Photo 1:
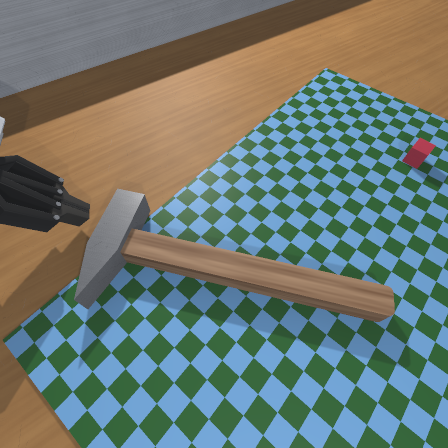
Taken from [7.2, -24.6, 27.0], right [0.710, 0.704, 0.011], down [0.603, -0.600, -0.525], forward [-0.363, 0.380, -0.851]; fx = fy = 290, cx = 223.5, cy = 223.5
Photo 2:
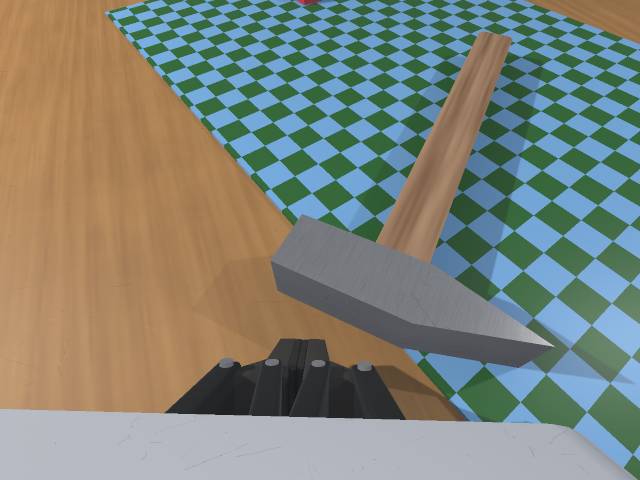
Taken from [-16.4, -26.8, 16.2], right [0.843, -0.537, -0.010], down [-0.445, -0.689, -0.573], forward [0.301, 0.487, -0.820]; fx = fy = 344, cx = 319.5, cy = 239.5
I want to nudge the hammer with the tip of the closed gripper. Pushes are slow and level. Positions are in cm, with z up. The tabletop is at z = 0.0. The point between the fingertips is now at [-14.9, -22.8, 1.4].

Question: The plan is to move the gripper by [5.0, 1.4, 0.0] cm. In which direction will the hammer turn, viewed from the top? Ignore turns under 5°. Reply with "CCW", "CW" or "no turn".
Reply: no turn
